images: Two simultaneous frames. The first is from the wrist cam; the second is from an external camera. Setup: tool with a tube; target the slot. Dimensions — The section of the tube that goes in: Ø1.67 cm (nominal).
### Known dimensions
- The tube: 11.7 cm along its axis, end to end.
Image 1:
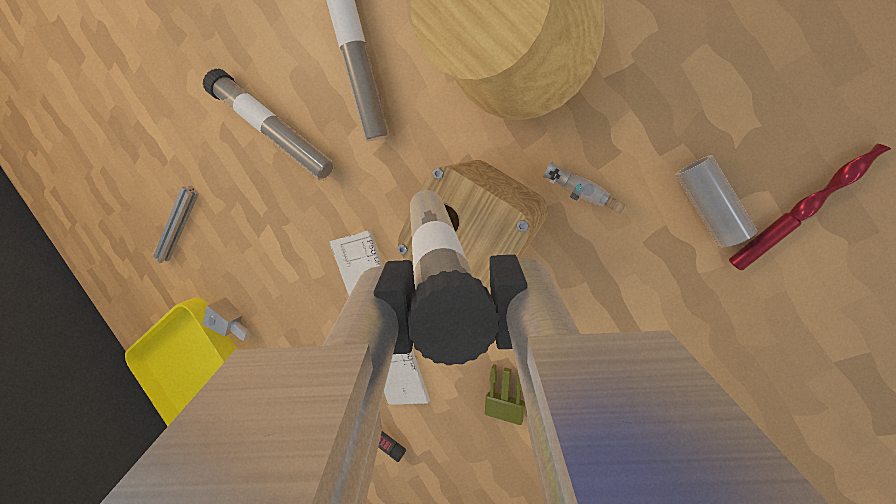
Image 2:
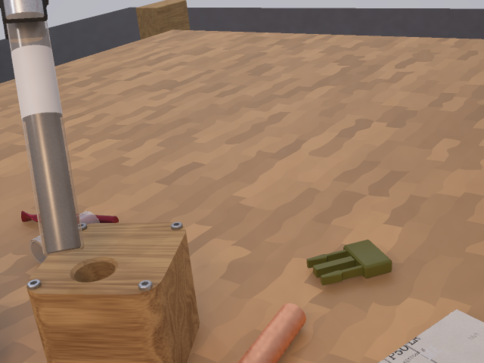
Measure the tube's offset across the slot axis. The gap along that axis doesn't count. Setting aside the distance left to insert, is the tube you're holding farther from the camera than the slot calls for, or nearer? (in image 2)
Nearer
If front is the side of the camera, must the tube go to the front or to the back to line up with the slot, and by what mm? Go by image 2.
To the back, 2.9 mm.
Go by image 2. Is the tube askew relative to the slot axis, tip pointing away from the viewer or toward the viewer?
toward
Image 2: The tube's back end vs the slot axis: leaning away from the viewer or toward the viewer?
away
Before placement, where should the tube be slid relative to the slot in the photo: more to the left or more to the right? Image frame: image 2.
It should be slid more to the right.
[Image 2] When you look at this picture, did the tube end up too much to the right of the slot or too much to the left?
left
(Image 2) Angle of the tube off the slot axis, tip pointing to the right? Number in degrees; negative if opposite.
-4
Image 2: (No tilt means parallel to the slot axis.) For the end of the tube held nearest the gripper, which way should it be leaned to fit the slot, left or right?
left
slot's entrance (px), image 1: (442, 221)
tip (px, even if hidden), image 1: (426, 205)
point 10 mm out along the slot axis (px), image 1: (434, 225)
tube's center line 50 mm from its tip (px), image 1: (433, 236)
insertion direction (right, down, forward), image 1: [0.39, -0.27, 0.88]
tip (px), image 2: (64, 252)
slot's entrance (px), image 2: (94, 269)
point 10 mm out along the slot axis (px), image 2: (89, 249)
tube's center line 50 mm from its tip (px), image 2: (45, 135)
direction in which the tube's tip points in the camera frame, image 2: [0.19, 0.98, -0.09]
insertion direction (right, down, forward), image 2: [0.10, 0.91, 0.40]
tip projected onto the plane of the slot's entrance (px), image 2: (70, 278)
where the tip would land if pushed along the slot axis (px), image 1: (437, 201)
